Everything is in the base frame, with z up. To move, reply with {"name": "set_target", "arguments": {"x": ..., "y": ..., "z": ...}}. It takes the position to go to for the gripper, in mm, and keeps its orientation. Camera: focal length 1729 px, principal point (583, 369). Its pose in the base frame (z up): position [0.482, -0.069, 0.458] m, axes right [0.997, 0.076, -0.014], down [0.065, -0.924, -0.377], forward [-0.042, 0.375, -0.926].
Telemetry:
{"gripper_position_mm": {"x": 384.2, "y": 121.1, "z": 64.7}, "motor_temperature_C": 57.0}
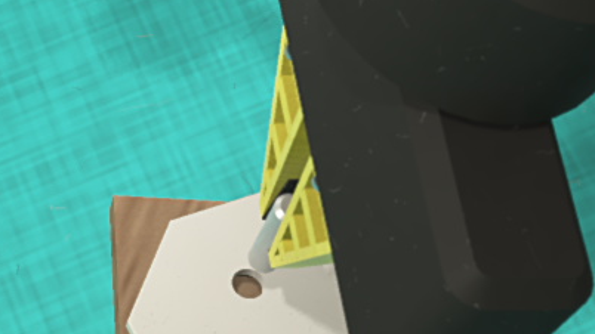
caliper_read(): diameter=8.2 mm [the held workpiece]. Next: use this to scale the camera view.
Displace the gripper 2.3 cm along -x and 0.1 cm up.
{"name": "set_target", "arguments": {"x": 361.2, "y": 121.1, "z": 65.7}}
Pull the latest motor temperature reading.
57.0 C
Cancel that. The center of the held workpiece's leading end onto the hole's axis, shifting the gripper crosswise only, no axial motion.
{"name": "set_target", "arguments": {"x": 383.5, "y": 120.9, "z": 65.0}}
